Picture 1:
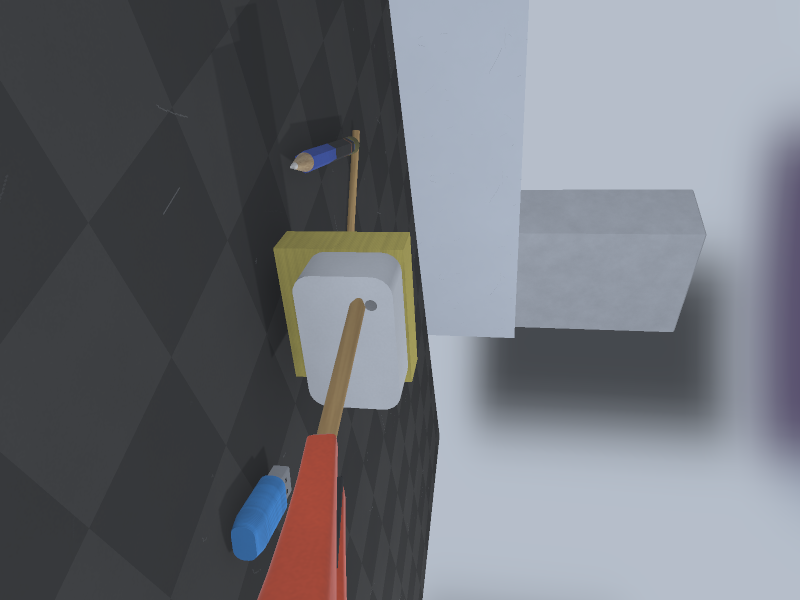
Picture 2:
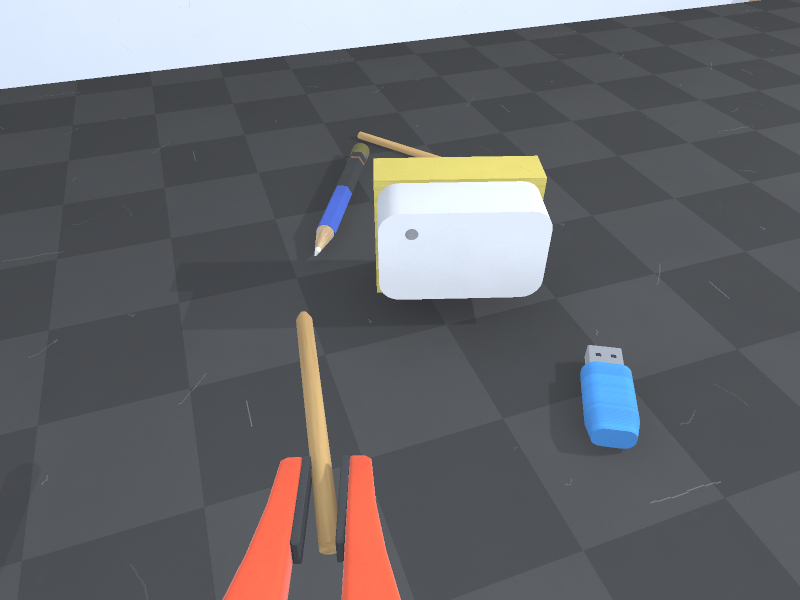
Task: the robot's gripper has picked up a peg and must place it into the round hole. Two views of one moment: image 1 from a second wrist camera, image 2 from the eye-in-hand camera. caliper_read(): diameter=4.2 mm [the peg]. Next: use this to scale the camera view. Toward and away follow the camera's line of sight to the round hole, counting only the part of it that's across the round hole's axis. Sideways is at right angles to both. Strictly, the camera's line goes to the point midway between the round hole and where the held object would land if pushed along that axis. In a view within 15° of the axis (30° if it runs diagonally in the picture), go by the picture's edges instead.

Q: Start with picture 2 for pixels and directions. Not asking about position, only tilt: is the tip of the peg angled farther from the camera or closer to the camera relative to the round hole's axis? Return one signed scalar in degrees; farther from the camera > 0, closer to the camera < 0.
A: 3

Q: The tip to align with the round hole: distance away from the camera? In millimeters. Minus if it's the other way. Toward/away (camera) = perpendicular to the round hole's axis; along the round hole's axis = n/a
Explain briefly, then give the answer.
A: Picture 2: tip at (303, 314), round hole at (411, 234)
Picture 1: tip at (358, 300), round hole at (370, 305)
Let g be the gap along the axis, d the offset away from picture 2's camera, and s the offset to the right in picture 2
s ≈ -31.7 mm
In picture 2 it looks 18.4 mm out along the axis: 0.57 g + 0.82 d + 0.11 s = 18.4
In picture 1 it looks -3.4 mm across the axis (right is positive): -0.94 d + 0.35 s = -3.4
Solving: g = 50.2 mm, d = -8.2 mm
So: 8.2

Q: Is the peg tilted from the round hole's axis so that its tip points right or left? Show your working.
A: Tip at (303, 314)
50 mm back along its center line: (321, 467)
If it were straight, that would be at (282, 479)
The difference has a component of 39.5 px right
At about 5.0 px/mm, that's 39.5 / 5.0 = 7.9 mm
Its rear end leans asin(7.9 / 50) = 9° that way, so its tip points left
So: left
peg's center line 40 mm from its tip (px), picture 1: (330, 420)
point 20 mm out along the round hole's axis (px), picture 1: (358, 335)
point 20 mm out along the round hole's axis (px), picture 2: (414, 270)
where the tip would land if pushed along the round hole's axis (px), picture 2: (316, 211)
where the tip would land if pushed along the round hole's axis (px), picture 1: (392, 225)

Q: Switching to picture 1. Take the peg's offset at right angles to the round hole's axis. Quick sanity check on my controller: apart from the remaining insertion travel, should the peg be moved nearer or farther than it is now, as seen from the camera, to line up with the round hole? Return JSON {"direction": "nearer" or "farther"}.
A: {"direction": "farther"}

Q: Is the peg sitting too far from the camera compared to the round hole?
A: No

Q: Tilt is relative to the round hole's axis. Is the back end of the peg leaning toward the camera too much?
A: No
